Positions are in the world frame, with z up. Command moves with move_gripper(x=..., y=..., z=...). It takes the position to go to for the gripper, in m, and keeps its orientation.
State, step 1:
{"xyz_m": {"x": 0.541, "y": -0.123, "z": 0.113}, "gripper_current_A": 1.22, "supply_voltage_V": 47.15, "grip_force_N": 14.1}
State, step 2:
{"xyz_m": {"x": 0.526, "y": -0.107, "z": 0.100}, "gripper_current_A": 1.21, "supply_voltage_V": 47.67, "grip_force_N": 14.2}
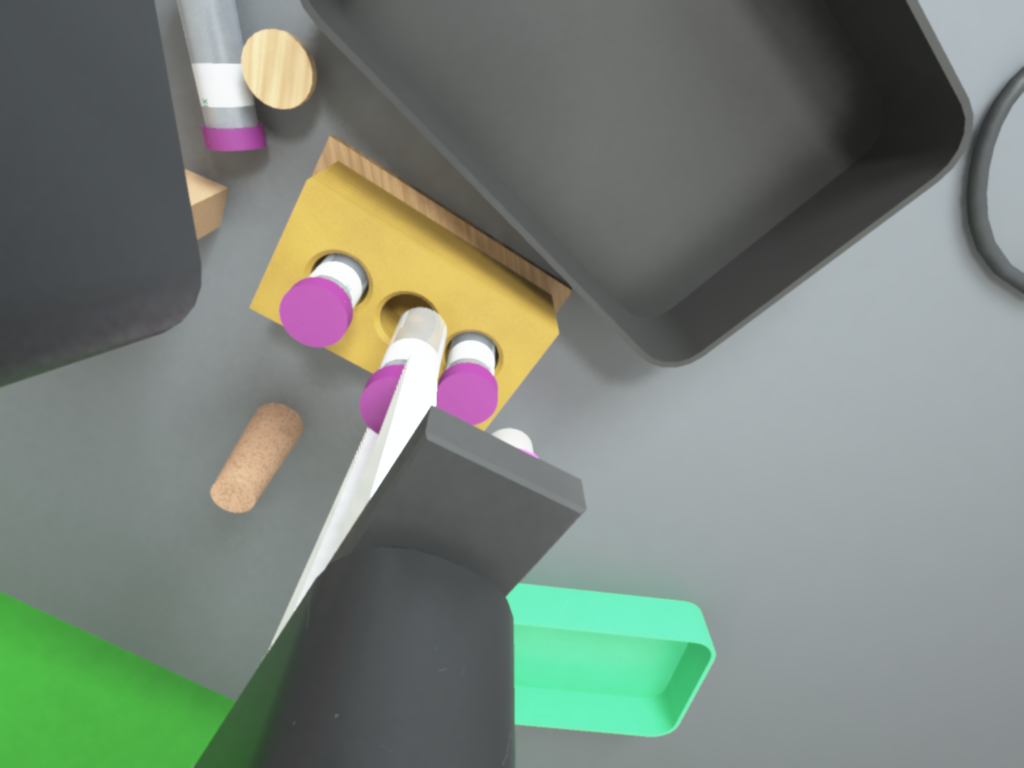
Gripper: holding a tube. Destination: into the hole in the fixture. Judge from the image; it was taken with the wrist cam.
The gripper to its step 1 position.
move_gripper(x=0.541, y=-0.123, z=0.113)
